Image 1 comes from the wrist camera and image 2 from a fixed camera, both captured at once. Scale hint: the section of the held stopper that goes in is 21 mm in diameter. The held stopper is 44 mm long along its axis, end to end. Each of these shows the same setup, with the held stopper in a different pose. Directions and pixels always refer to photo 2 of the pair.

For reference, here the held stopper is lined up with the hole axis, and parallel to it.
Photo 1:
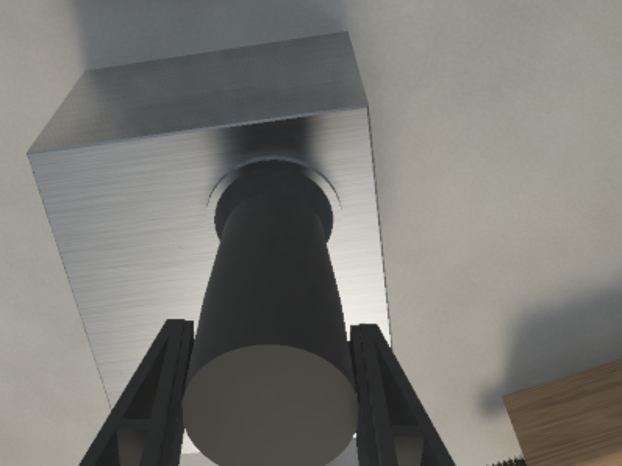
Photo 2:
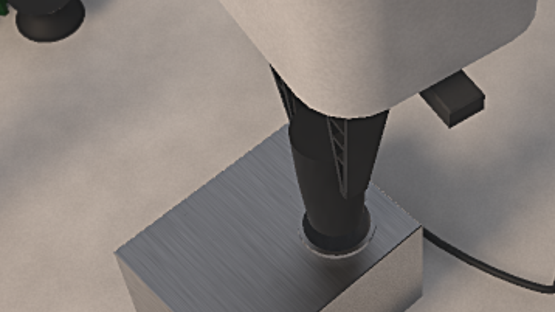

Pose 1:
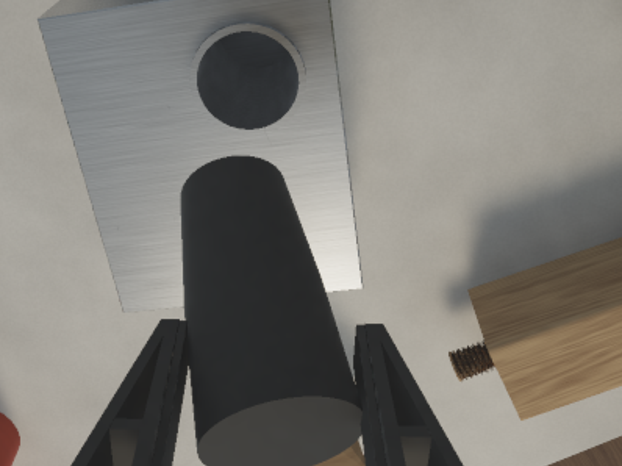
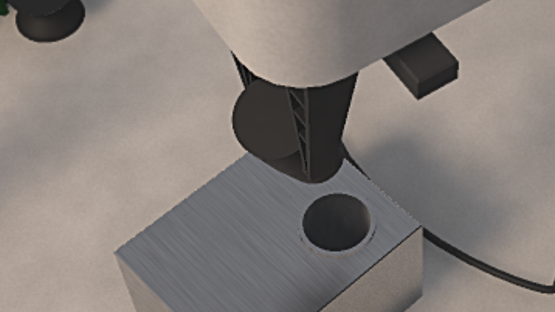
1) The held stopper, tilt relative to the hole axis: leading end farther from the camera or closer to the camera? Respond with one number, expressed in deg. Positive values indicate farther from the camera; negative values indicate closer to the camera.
21

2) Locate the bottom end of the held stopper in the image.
x=314, y=154

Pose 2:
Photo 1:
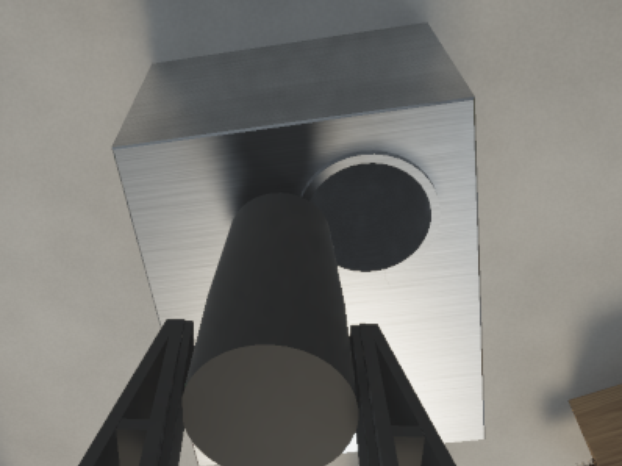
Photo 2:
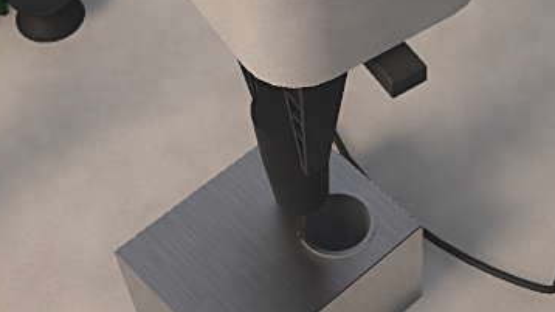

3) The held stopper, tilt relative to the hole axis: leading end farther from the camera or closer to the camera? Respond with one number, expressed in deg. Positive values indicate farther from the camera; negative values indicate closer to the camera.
-1

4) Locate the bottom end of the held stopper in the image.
x=301, y=192

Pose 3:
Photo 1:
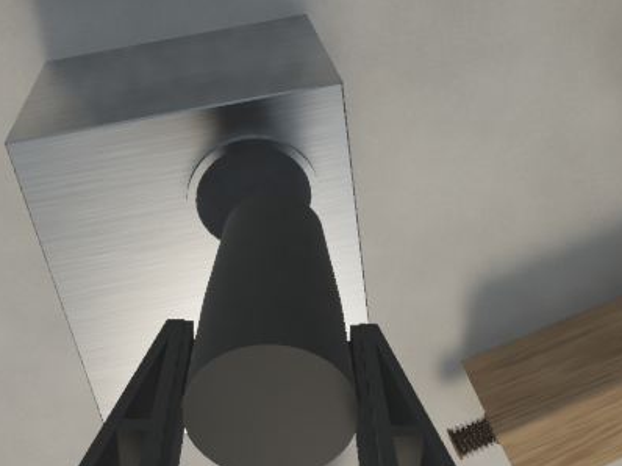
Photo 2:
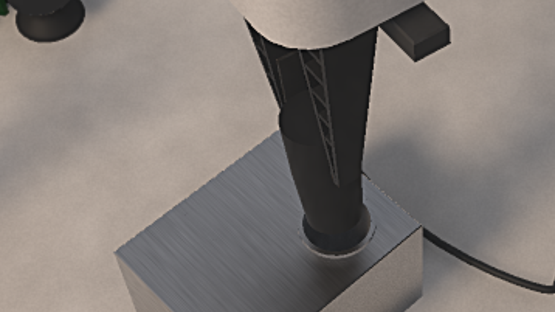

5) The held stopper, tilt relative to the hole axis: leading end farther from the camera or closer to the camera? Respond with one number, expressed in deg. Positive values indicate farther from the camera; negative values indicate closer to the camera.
-6

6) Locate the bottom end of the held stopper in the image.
x=334, y=211
